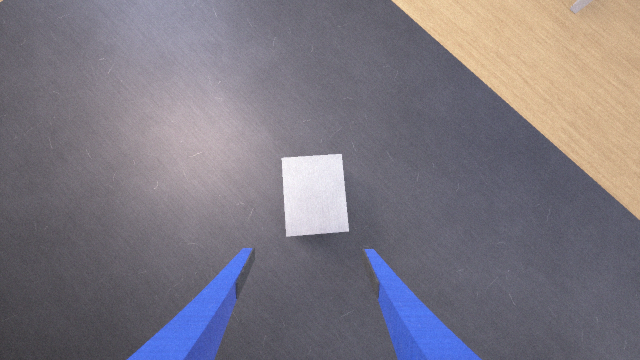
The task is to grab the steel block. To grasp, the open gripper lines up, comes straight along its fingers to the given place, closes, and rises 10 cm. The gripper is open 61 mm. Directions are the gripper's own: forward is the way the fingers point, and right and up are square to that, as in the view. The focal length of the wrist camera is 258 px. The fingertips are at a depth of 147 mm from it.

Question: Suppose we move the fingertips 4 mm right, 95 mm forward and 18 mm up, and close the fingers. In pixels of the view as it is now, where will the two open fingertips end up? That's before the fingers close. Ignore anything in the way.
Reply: (281, 186) and (347, 187)

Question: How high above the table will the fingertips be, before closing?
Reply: 20 mm

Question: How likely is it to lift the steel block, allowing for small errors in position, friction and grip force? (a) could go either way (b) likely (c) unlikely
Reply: b

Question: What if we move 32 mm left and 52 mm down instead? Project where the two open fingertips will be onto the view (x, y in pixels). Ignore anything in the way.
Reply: (203, 333) and (305, 333)

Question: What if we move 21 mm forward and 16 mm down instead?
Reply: (262, 261) and (354, 262)

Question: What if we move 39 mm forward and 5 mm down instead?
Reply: (266, 234) and (351, 235)

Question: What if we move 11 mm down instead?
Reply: (255, 270) and (360, 271)

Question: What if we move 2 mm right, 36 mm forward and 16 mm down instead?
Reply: (269, 250) and (354, 251)

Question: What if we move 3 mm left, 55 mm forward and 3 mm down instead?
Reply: (266, 224) and (344, 225)

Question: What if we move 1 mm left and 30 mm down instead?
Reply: (254, 300) and (357, 299)

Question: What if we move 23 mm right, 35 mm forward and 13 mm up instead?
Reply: (299, 212) and (386, 213)
